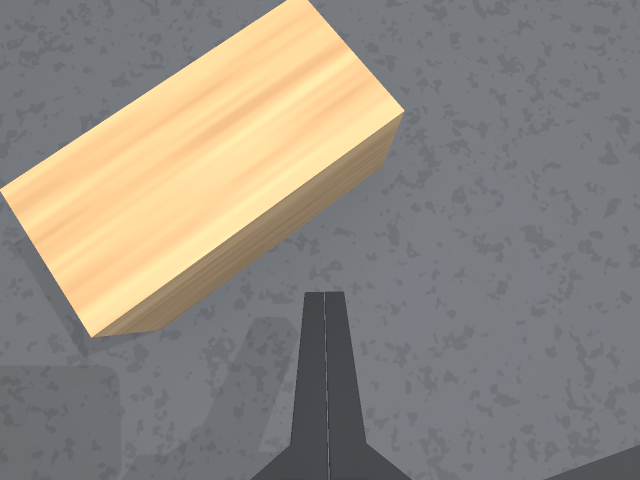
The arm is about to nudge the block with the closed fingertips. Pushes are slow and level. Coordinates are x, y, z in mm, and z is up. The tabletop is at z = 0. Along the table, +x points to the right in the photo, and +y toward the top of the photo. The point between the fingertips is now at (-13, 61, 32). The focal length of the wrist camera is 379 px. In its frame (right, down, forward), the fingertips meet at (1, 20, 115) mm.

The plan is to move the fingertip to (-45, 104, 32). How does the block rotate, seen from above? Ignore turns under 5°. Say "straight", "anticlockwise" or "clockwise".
straight
